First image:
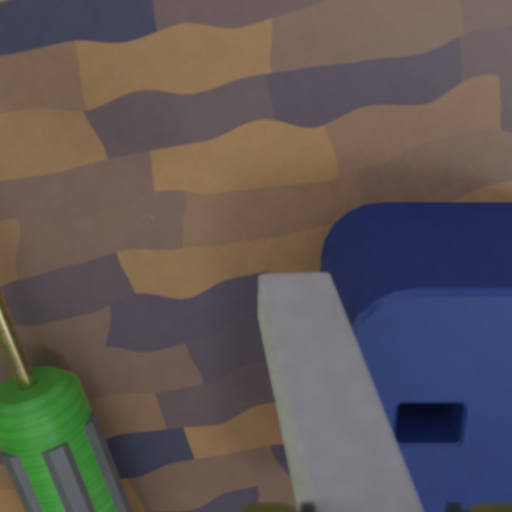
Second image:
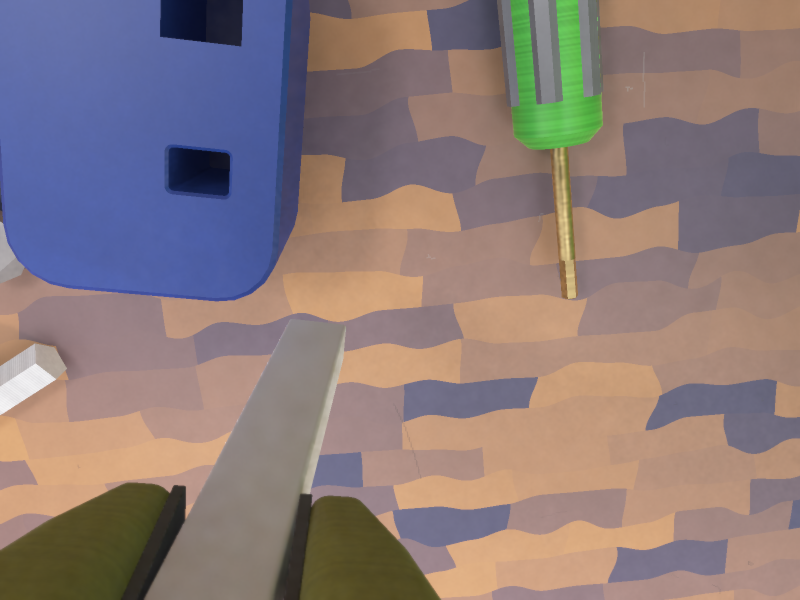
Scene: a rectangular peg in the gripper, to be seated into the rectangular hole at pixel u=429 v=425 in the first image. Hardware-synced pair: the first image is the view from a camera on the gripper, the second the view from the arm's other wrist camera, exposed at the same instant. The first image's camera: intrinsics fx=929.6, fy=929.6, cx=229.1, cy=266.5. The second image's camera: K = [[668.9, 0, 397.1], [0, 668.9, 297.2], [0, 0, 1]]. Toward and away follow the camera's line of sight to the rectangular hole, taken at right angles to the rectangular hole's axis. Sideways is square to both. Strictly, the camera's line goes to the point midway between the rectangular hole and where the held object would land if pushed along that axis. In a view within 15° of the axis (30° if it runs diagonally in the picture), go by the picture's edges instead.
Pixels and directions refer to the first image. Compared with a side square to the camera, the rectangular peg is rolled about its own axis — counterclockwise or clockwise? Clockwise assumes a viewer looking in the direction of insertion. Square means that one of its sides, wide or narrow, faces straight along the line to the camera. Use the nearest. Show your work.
Across its leading end, its midline runs from (258, 297) to (329, 295)
Square to the camera, that would run from (259, 306) to (328, 286)
So it's rolled about 16° clockwise
Answer: Clockwise
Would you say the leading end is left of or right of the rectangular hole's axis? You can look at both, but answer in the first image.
Left
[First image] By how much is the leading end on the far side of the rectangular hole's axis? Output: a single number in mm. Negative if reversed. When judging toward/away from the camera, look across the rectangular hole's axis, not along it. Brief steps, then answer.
The first image: leading end at (293, 296), rectangular hole at (429, 425)
The second image: leading end at (316, 340), rectangular hole at (198, 172)
Let g be the gap along the axis, d the offset away from the first image's camera, and s the offset to the right in the first image
s ≈ -15.3 mm
In the first image it looks -23.5 mm out along the axis: 0.58 g + 0.81 d + 0.07 s = -23.5
In the second image it looks 36.4 mm across the axis (down is positive): -0.95 d - 0.3 s = 36.4
Solving: g = 8.1 mm, d = -33.5 mm
Answer: -33.5
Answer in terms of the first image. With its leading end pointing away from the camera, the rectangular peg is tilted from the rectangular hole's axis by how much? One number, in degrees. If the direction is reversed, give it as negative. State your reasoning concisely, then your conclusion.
Leading end at (293, 296)
30 mm back along its center line: (326, 407)
If it were straight, that would be at (309, 406)
The difference has a component of 4.9 px farther from the camera
At about 7.23 px/mm, that's 4.9 / 7.23 = 0.7 mm
Its rear end leans asin(0.7 / 30) = 1° that way, so its leading end points closer to the camera
Answer: -1
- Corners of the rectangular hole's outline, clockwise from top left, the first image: (398, 405), (464, 405), (460, 444), (395, 444)
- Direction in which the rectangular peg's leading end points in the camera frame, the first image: [-0.07, -0.41, 0.91]
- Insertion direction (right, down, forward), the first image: [0.00, -0.41, 0.91]
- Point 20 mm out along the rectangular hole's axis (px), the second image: (167, 189)
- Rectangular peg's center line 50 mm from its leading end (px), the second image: (258, 496)
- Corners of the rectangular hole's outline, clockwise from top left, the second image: (167, 147), (229, 153), (228, 196), (167, 190)
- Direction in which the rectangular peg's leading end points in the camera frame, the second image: [0.02, -0.30, 0.95]
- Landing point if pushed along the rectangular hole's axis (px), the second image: (319, 325)
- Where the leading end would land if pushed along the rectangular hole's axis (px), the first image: (290, 274)
